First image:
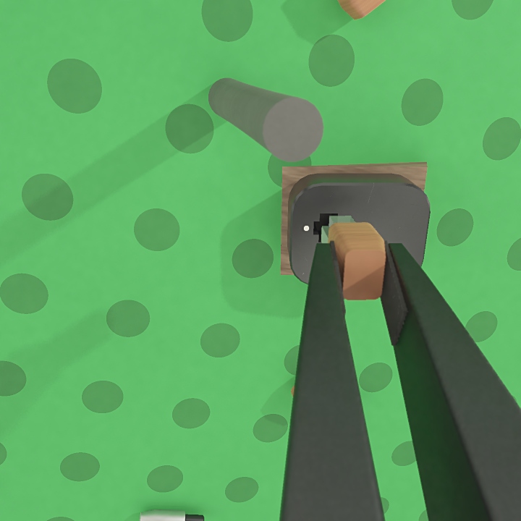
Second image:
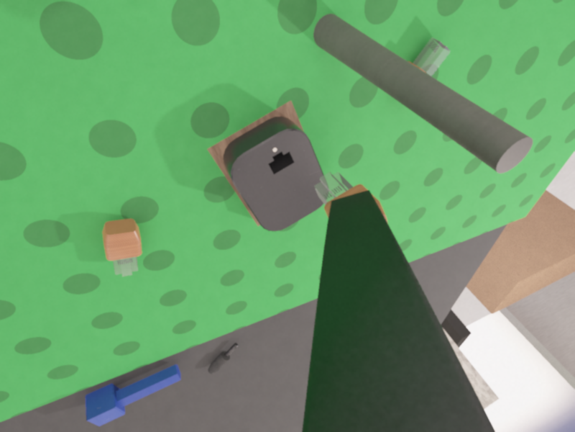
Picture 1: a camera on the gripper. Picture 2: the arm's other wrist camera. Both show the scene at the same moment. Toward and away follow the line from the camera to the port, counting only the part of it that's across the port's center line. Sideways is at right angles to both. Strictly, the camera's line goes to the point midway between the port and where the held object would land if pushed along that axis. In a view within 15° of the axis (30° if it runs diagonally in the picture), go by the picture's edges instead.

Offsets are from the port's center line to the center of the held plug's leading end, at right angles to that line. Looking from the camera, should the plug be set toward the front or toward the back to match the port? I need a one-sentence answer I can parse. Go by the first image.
It should be set toward the back.

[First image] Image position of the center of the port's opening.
[328, 228]

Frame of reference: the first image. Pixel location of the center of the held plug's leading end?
[338, 233]

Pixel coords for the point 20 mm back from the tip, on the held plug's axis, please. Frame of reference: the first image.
[352, 256]

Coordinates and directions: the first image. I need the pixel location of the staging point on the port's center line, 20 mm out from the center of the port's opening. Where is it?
[335, 246]

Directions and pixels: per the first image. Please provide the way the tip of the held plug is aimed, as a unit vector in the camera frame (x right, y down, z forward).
[-0.04, -0.38, 0.92]

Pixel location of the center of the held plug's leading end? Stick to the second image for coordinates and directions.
[328, 184]

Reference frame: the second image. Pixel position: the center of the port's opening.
[281, 163]

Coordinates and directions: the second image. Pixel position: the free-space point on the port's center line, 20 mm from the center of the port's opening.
[296, 182]

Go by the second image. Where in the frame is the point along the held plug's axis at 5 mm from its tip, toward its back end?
[333, 190]

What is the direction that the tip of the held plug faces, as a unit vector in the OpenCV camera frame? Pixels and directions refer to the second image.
[-0.36, -0.57, 0.74]

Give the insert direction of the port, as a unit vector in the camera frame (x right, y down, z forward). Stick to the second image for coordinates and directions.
[-0.35, -0.55, 0.76]

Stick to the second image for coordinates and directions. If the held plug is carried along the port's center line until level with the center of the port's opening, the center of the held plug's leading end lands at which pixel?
[297, 150]

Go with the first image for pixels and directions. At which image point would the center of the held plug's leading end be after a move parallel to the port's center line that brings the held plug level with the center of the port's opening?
[324, 204]
